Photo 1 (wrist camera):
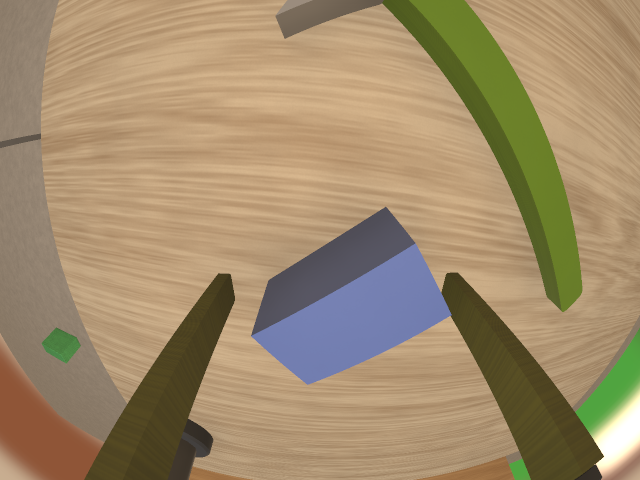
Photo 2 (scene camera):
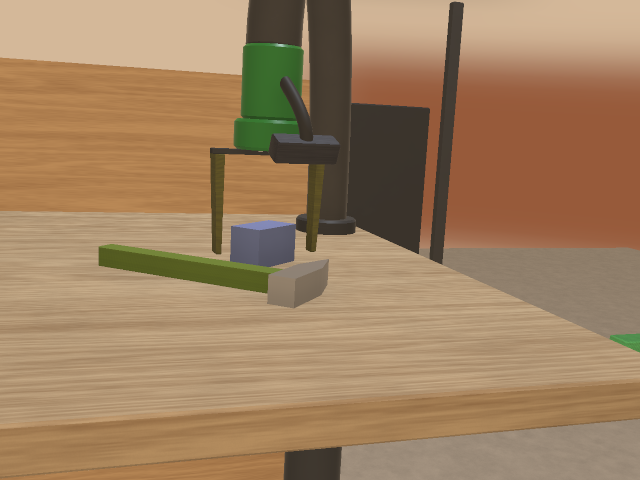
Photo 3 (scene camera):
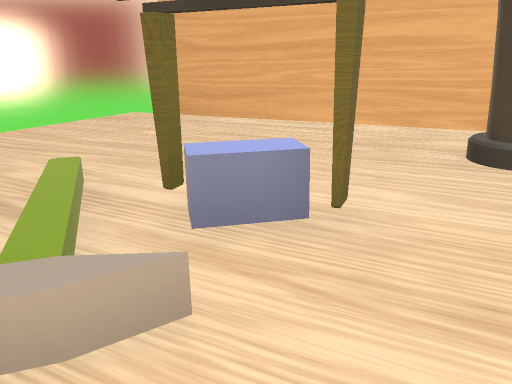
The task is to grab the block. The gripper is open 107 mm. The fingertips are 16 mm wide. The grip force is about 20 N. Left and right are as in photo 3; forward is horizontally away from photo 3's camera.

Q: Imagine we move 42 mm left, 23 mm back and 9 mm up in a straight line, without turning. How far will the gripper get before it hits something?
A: All the way
